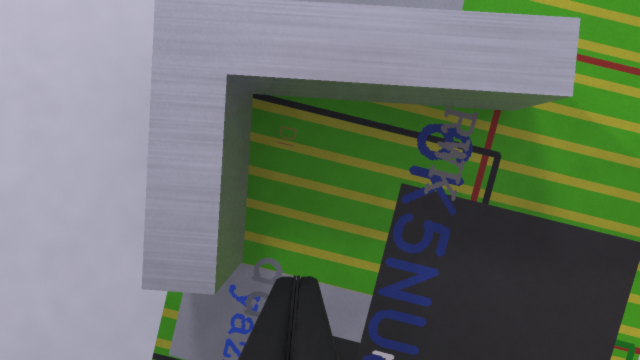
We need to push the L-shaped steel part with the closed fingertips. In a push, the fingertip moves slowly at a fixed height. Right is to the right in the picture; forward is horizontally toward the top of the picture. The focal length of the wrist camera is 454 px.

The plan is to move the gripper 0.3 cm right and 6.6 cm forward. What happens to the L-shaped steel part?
It slides along with almost no turn.

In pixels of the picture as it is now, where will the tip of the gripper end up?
(305, 38)

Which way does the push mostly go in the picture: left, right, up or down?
up

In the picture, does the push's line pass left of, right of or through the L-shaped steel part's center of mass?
Through it
